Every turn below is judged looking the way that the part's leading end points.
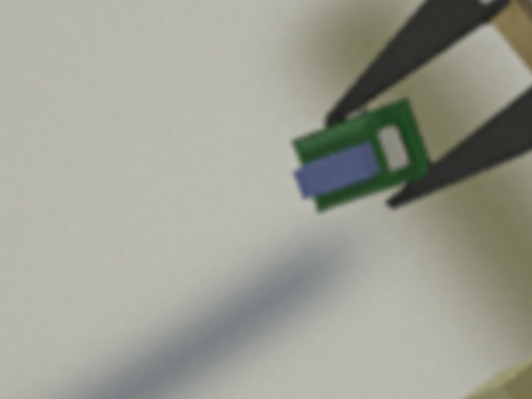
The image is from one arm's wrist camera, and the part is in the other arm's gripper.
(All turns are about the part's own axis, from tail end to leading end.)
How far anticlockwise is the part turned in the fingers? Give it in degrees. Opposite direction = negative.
18.8
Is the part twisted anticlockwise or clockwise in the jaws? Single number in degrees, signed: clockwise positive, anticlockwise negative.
-18.8
